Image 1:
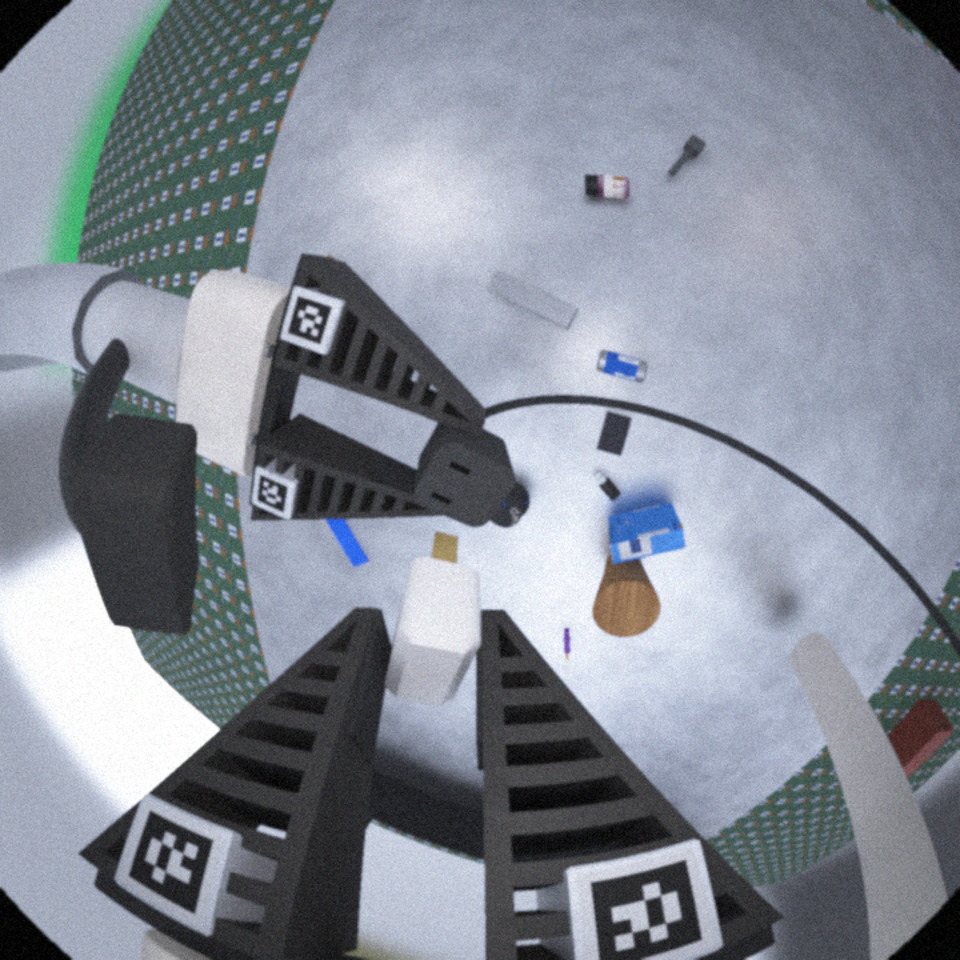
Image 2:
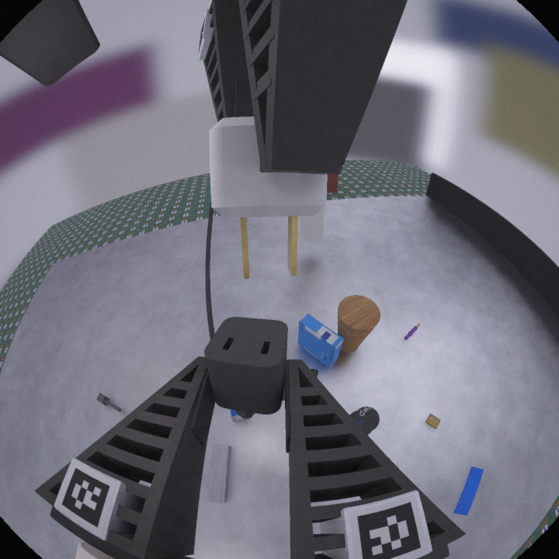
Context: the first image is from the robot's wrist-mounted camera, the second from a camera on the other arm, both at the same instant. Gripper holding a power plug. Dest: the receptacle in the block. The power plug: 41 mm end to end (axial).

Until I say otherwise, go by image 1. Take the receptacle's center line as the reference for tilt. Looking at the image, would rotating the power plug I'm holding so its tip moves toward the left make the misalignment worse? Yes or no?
No
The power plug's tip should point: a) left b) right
a
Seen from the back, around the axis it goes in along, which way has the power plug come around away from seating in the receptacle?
Counterclockwise
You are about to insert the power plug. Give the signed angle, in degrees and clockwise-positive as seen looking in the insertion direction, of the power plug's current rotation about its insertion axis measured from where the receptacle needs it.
-13.9°
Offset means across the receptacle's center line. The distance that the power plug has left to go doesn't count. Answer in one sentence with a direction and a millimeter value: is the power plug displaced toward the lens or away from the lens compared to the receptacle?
It is displaced 7 mm away from the lens.
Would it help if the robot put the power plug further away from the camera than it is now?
No
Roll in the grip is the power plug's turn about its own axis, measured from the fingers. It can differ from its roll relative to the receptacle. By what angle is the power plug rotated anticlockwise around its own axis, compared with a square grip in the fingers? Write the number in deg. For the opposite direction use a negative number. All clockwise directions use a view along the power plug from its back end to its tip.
-17.0
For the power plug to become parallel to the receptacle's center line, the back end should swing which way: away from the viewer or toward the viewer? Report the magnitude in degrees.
2.4° away
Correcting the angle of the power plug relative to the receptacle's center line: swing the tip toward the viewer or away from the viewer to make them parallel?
Toward
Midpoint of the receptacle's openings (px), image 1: (450, 483)
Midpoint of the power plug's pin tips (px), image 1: (441, 552)
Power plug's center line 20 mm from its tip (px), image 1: (435, 605)
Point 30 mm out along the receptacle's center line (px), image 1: (451, 544)
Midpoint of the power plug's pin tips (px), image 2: (269, 273)
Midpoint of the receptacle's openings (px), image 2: (246, 345)
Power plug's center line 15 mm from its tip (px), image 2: (268, 219)
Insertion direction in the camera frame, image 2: [-0.01, 0.94, 0.34]
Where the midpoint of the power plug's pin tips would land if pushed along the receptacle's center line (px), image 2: (269, 346)
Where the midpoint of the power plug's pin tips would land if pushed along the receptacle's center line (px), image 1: (442, 502)
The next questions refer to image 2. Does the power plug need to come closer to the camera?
No.
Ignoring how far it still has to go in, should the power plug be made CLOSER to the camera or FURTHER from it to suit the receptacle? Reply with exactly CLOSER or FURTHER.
FURTHER
